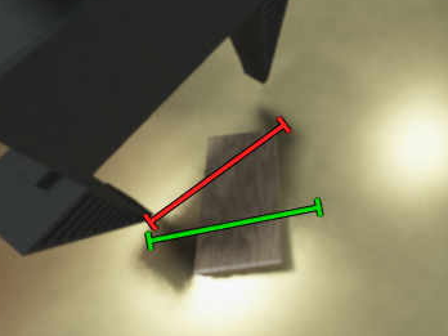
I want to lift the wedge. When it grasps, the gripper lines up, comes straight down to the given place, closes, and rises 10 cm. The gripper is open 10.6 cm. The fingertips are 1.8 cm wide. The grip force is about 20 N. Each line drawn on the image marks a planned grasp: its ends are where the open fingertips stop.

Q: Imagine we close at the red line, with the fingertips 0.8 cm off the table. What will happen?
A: It slips out of the fingers as they lift.
